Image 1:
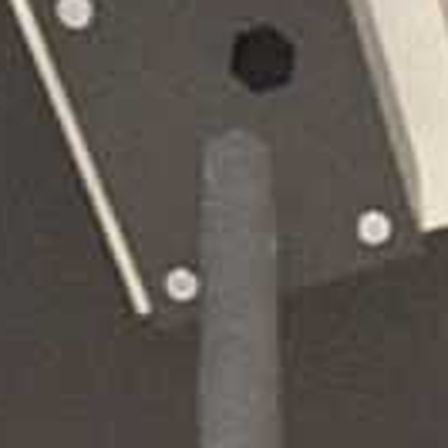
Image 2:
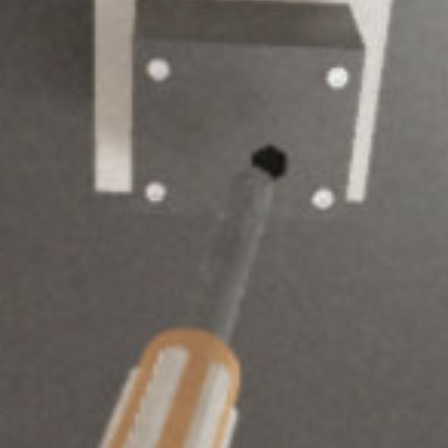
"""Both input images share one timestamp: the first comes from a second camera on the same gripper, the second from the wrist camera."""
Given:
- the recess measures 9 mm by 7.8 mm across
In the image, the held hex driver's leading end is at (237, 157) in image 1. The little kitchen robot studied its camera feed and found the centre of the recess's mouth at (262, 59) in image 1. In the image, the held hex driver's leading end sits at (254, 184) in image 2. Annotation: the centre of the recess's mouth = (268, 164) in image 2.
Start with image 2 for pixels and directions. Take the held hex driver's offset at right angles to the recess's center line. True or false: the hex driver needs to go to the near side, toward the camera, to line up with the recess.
False

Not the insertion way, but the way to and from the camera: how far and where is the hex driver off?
5 mm too close to the camera

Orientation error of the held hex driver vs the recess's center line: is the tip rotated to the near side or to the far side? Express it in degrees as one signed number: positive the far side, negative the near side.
3

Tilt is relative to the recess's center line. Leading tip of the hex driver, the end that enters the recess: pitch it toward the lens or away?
Toward the lens

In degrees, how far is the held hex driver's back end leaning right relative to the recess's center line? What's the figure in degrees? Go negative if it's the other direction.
-11

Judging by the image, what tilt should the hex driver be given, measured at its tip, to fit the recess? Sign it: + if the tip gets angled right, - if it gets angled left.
-11°

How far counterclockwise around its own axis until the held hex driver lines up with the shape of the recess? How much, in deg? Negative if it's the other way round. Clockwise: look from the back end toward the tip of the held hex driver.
-4

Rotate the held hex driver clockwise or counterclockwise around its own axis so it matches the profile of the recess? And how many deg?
clockwise, 4°
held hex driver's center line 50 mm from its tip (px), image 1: (239, 420)
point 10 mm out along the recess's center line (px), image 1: (259, 86)
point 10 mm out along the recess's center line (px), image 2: (271, 184)
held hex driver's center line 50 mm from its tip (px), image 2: (213, 303)
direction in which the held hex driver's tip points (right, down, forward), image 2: [0.17, -0.59, 0.79]
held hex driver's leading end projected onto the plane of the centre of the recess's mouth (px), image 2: (249, 146)
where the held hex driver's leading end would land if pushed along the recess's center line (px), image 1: (244, 103)
